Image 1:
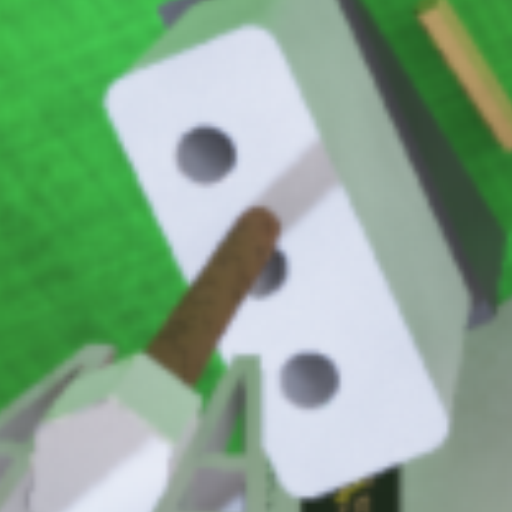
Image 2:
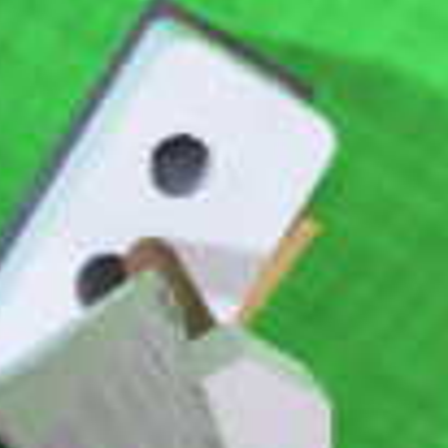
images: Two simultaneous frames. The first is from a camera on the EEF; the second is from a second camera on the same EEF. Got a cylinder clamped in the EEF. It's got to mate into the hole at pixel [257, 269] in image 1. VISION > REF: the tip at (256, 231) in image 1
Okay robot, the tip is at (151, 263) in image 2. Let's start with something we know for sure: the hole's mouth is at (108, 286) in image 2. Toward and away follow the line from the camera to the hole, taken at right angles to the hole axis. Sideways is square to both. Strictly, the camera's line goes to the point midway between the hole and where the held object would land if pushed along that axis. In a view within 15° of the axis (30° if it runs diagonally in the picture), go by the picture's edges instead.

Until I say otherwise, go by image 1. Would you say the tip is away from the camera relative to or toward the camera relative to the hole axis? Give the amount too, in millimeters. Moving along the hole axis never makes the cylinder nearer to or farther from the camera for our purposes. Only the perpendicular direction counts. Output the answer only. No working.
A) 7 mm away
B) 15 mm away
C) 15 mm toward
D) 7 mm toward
D
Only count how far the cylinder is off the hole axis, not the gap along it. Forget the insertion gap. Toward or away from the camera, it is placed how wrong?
Too much toward the camera
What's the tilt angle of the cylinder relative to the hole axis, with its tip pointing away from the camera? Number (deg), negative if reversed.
5
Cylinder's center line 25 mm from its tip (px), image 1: (209, 306)
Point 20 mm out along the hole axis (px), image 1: (220, 343)
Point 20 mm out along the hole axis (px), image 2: (111, 339)
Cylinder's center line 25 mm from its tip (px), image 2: (177, 317)
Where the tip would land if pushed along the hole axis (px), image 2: (150, 260)
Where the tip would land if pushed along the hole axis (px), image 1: (259, 226)
